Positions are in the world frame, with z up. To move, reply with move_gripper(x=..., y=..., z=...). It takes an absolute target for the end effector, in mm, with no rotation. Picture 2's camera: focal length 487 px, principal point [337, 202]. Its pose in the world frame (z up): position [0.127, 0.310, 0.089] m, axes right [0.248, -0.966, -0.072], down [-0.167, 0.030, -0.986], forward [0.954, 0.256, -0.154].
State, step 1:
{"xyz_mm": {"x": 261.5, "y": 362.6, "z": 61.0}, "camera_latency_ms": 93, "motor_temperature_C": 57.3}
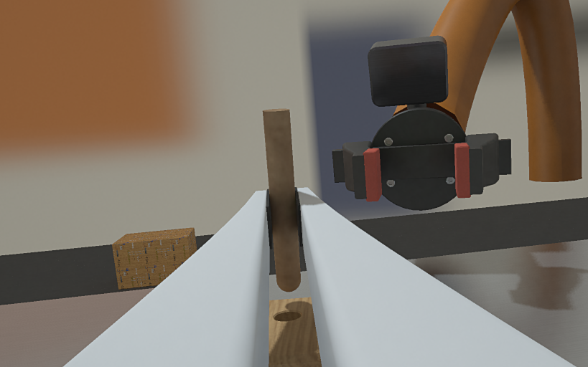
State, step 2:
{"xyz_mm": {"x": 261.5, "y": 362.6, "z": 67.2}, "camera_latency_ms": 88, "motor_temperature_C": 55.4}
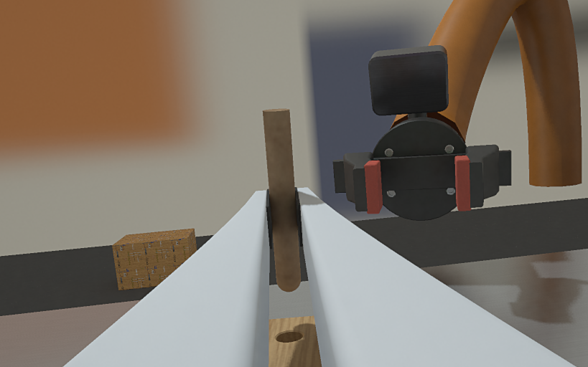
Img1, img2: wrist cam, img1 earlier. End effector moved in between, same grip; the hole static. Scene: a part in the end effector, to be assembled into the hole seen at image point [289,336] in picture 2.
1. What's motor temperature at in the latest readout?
55.4 C
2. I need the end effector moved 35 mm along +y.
move_gripper(x=261.5, y=397.6, z=67.2)
